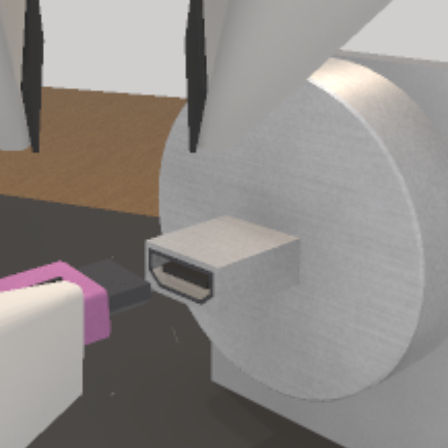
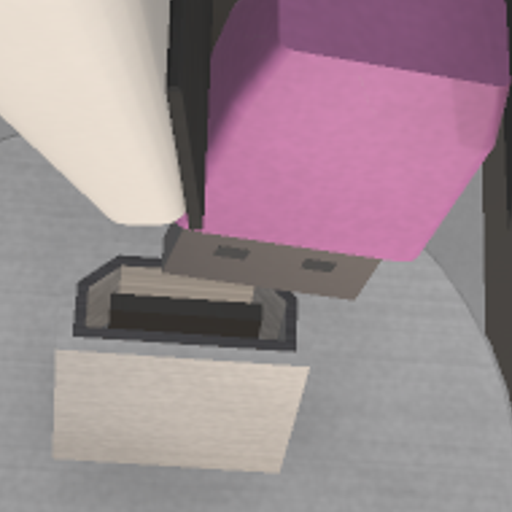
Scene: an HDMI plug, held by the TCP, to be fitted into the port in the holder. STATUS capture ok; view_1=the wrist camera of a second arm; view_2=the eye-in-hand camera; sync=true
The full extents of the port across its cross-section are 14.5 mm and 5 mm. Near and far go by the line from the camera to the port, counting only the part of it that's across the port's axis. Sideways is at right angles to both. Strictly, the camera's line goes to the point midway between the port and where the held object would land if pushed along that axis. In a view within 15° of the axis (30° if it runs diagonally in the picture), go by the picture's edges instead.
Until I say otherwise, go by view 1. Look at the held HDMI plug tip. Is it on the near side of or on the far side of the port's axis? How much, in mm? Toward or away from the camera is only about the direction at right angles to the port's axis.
far side, 4.0 mm
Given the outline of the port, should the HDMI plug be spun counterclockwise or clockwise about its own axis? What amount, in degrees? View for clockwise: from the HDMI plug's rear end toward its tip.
clockwise, 1°
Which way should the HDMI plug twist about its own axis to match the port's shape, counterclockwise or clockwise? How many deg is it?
clockwise, 1°
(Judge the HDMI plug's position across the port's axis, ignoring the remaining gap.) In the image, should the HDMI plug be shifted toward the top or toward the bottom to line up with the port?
Toward the bottom
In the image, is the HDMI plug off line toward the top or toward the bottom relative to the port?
Toward the top
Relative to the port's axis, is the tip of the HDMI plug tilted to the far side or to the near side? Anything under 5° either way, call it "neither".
near side
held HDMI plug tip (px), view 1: (131, 282)
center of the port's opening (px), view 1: (180, 277)
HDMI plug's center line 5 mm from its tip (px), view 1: (106, 290)
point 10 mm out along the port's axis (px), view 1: (138, 293)
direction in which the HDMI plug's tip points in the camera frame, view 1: [0.86, -0.15, 0.48]
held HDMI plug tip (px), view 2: (258, 260)
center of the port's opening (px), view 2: (187, 302)
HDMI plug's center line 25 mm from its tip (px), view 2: (370, 63)
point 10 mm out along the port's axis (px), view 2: (196, 241)
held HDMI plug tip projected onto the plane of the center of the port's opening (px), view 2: (249, 305)
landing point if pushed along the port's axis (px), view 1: (162, 271)
